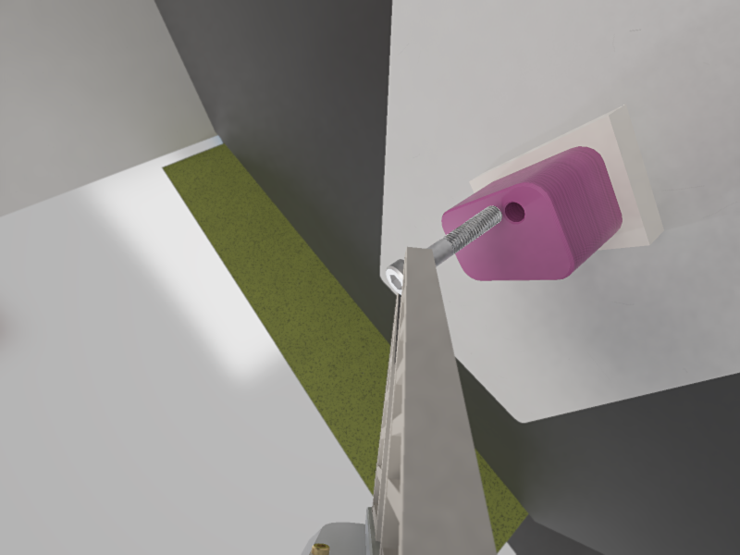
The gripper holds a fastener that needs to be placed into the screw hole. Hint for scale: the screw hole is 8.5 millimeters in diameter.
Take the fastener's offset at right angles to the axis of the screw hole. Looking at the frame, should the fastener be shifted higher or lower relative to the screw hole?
Lower
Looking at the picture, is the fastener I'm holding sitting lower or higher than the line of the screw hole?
higher
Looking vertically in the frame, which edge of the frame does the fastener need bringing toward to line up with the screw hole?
The bottom edge
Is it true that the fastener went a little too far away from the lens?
Yes
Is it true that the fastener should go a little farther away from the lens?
No
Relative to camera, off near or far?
Far
